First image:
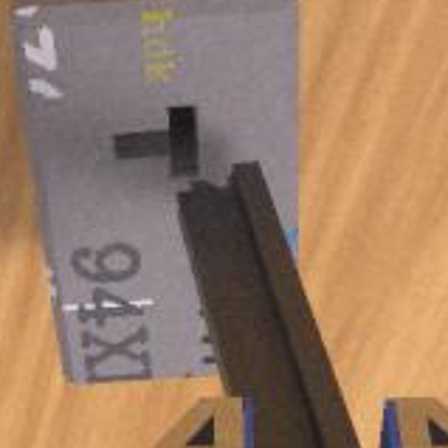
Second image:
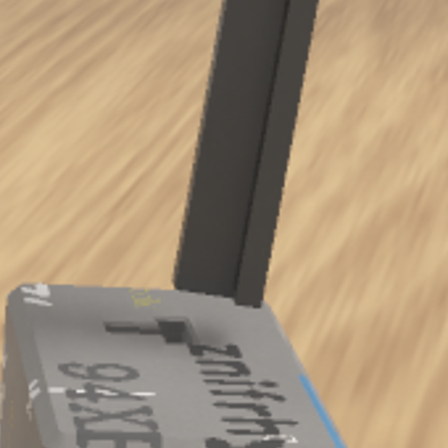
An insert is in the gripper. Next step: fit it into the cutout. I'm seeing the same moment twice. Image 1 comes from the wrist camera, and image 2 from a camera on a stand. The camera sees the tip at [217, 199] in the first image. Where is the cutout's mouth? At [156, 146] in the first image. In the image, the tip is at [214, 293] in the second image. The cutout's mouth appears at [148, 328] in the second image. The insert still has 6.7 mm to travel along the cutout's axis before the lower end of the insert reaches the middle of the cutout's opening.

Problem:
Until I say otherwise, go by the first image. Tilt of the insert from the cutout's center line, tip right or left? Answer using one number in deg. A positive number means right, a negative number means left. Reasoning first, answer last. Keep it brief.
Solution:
Tip at [217, 199]
30 mm back along its center line: [258, 335]
If it were straight, that would be at [234, 349]
The difference has a component of 25.5 px right
At about 8.41 px/mm, that's 25.5 / 8.41 = 3.0 mm
Its rear end leans asin(3.0 / 30) = 6° that way, so its tip points left
Answer: -6
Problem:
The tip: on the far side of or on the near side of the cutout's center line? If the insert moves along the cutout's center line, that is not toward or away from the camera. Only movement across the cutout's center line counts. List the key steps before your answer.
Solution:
The first image: tip at [217, 199], cutout at [156, 146]
The second image: tip at [214, 293], cutout at [148, 328]
Let g be the gap along the axis, d the offset away from the first image's camera, and s the offset to the right in the first image
s ≈ 7.4 mm
In the first image it looks 7.5 mm out along the axis: 0.56 g + 0.83 d - 0.03 s = 7.5
In the second image it looks 5.4 mm out along the axis: 0.96 g - 0.29 d + 0.05 s = 5.4
Solving: g = 6.7 mm, d = 4.8 mm
Answer: far side
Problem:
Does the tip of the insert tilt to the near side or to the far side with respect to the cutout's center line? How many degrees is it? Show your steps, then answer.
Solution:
Tip at [217, 199]
30 mm back along its center line: [258, 335]
If it were straight, that would be at [234, 349]
The difference has a component of 10.0 px to the near side
At about 6.28 px/mm, that's 10.0 / 6.28 = 1.6 mm
Its rear end leans asin(1.6 / 30) = 3° that way, so its tip points to the far side
Answer: far side, 3°
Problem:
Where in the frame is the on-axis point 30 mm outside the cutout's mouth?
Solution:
[166, 288]
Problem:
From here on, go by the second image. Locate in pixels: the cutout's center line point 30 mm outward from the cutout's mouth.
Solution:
[167, 108]
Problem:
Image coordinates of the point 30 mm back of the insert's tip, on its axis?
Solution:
[255, 68]
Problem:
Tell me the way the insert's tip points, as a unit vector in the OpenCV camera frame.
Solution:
[-0.15, 0.97, 0.20]
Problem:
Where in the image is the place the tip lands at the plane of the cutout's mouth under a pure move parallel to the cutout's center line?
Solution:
[209, 341]
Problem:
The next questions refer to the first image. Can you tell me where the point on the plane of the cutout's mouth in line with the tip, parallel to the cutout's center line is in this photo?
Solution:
[213, 170]
